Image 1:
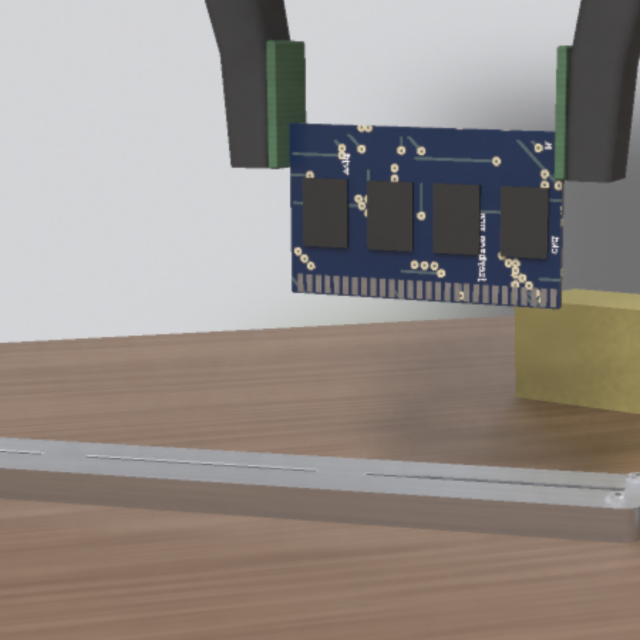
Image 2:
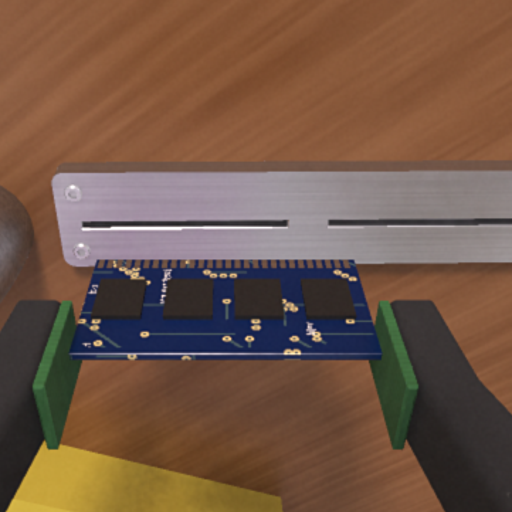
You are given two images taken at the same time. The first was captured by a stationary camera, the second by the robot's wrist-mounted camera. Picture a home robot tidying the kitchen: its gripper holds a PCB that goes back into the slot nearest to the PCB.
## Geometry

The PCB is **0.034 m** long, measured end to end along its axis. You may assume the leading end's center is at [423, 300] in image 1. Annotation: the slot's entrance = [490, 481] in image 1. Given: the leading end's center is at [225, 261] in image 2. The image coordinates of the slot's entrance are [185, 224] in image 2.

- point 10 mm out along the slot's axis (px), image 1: [490, 435]
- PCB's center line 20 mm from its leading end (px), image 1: [424, 200]
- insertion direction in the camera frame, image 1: [0.01, 0.98, 0.20]
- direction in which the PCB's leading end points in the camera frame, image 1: [-0.02, 0.97, 0.23]
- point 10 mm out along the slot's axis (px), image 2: [185, 242]
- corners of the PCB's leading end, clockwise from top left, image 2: [100, 258], [350, 258], [349, 265], [101, 265]
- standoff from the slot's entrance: 39.7 mm
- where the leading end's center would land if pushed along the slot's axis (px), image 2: [220, 185]
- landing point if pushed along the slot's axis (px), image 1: [428, 491]
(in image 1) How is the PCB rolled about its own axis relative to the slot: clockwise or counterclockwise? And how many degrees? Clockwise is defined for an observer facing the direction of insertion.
1 deg counterclockwise
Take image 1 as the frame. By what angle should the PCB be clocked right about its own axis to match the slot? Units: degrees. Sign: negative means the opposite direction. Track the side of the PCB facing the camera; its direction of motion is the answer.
-1
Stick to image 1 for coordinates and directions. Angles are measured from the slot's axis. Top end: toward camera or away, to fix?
away
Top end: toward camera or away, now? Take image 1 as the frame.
toward
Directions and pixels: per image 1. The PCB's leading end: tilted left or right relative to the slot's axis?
left
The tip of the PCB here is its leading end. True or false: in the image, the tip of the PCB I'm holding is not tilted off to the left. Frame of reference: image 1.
False
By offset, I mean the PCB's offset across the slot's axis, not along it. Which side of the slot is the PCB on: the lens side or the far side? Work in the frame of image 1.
the lens side
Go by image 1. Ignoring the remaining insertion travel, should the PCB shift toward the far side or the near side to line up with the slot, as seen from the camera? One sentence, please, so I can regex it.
It should shift toward the far side.
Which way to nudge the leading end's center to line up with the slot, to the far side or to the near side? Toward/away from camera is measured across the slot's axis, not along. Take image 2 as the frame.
far side
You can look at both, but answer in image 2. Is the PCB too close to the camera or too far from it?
Too close
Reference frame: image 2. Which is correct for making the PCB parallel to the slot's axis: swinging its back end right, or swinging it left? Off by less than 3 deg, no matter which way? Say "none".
none
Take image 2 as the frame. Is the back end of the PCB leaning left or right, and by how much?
Left, 2°
